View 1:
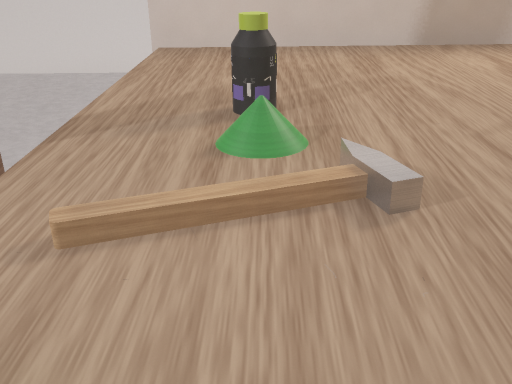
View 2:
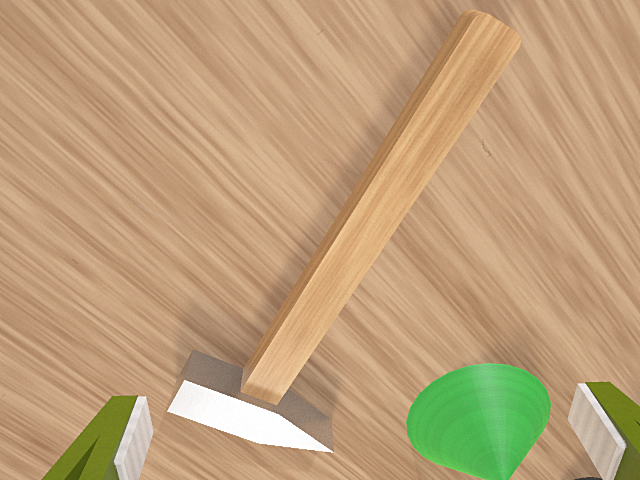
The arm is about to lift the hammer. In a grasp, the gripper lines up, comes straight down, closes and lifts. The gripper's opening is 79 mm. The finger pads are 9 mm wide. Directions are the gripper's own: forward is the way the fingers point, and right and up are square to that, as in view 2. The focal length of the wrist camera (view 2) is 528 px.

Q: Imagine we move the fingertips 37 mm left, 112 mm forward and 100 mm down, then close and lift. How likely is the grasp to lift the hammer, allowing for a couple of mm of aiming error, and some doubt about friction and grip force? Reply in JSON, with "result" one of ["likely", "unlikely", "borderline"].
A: {"result": "unlikely"}
